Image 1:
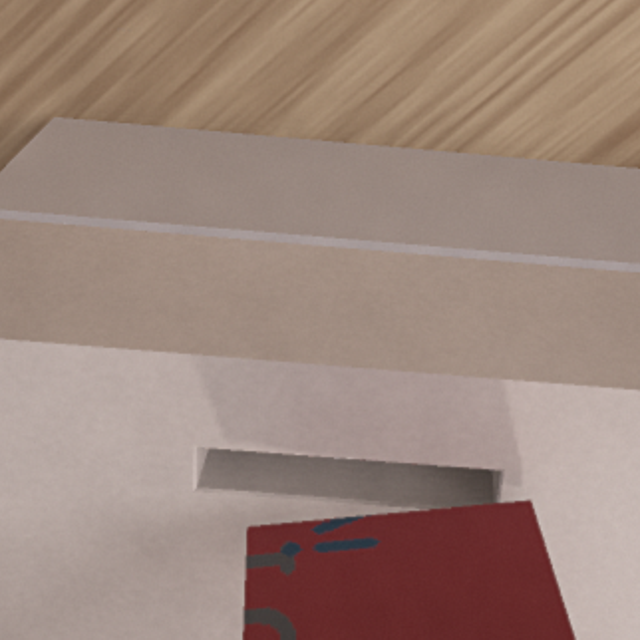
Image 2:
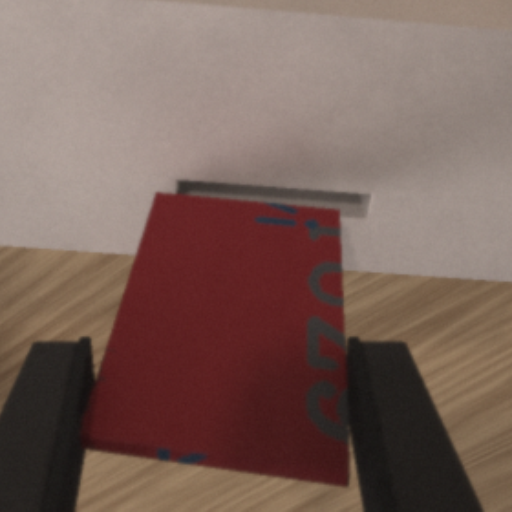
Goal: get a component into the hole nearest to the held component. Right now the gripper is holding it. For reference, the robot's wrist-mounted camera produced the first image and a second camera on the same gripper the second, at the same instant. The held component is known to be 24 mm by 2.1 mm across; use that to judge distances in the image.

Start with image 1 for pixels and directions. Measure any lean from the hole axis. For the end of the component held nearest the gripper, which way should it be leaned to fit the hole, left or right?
left
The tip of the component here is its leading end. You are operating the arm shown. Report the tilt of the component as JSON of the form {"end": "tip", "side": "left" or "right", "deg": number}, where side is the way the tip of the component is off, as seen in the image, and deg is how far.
{"end": "tip", "side": "left", "deg": 8}
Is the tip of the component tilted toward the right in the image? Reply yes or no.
no
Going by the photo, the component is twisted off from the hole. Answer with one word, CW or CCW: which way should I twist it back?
CW
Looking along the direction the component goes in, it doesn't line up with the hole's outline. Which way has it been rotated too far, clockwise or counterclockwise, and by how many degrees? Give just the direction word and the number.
counterclockwise 5
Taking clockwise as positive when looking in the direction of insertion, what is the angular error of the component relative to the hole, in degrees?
-5°
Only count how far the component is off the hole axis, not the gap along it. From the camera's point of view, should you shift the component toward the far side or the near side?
The near side
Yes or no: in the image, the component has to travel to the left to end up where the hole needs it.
Yes
